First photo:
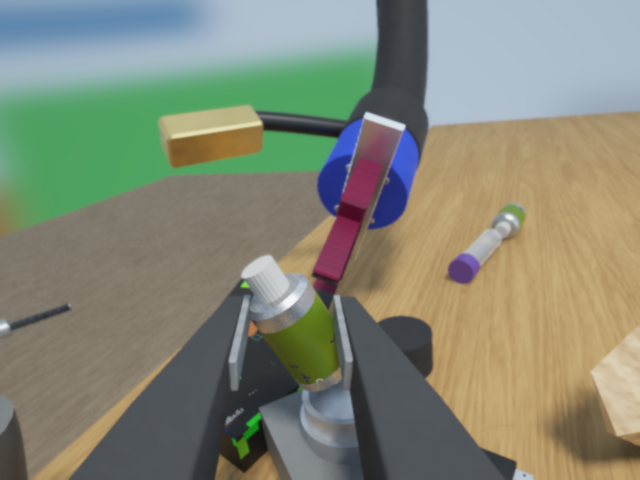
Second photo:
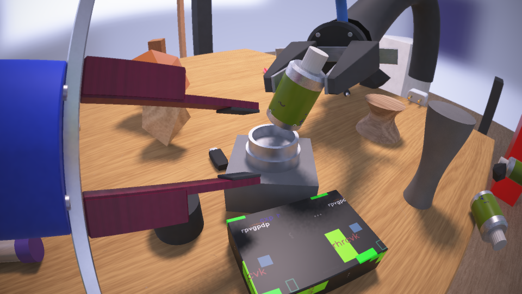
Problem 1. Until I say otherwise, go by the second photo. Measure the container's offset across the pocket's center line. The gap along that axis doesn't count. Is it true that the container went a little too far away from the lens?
No
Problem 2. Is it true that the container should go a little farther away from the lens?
Yes
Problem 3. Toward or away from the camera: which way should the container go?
Away from the camera
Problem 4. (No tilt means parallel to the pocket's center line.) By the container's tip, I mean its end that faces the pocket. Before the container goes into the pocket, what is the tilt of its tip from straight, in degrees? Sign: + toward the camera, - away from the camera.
-6°
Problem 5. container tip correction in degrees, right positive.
21
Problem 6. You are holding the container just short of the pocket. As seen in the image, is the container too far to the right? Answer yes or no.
Yes
